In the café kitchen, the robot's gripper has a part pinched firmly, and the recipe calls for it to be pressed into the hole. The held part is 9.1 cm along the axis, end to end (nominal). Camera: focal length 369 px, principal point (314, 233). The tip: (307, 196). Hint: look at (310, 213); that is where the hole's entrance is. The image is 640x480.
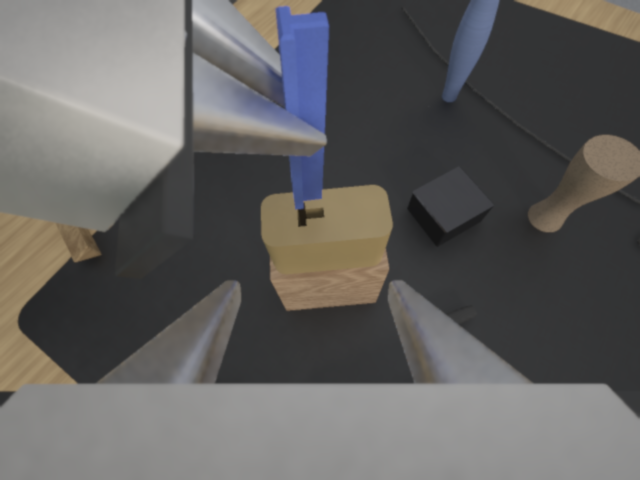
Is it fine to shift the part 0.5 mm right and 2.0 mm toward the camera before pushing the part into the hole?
Not yet. Tilt the part's back end 3.1° left, pivoting on its tip. Roll it 3.5° clockwise, as seen from its back end. Then make that move, and push it straight in.

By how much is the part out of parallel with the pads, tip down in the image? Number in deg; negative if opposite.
1.1

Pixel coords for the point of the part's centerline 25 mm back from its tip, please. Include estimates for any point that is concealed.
(306, 166)

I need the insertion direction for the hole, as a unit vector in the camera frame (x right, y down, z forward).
[0.05, 0.42, 0.91]

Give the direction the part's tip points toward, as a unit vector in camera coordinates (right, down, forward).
[0.00, 0.44, 0.90]

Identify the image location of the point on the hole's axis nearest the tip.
(308, 200)

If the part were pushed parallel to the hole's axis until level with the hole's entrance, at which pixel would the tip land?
(309, 210)
